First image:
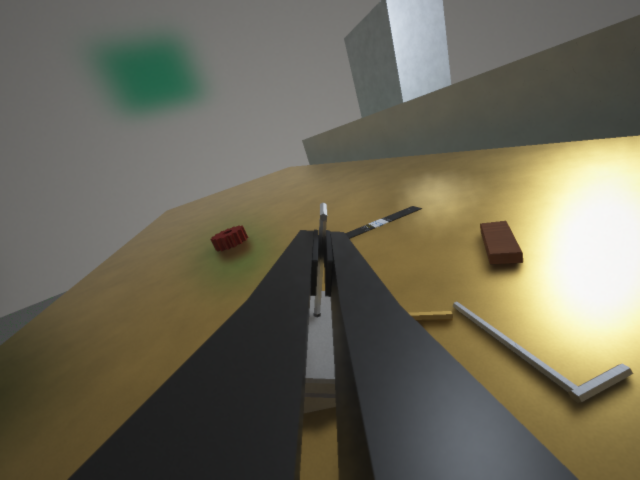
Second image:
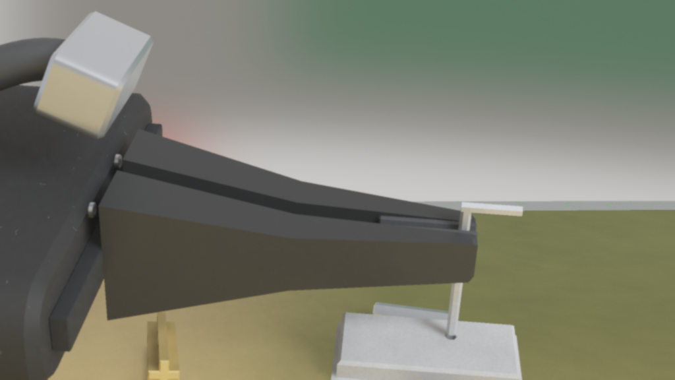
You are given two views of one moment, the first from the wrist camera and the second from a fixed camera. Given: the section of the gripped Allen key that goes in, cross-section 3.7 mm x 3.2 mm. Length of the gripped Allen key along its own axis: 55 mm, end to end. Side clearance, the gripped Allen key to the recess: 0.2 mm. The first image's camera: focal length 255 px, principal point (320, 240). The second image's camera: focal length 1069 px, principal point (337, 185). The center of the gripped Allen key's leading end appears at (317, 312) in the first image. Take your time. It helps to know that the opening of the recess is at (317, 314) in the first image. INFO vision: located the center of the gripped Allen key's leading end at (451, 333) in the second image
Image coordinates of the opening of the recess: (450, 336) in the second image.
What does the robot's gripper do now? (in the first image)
It's lined up and straight, so guide it straight in.
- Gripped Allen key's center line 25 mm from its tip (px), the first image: (319, 270)
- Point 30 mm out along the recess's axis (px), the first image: (320, 264)
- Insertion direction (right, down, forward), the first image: [-0.05, 0.93, 0.37]
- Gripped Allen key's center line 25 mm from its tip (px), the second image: (458, 275)
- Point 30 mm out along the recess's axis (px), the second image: (459, 266)
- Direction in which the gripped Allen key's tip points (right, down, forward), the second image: [-0.04, 0.87, 0.50]
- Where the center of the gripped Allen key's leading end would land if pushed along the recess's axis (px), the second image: (450, 335)
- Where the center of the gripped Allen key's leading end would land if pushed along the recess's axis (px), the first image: (316, 314)
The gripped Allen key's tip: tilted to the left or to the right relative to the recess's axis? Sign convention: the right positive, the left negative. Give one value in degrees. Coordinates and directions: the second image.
0
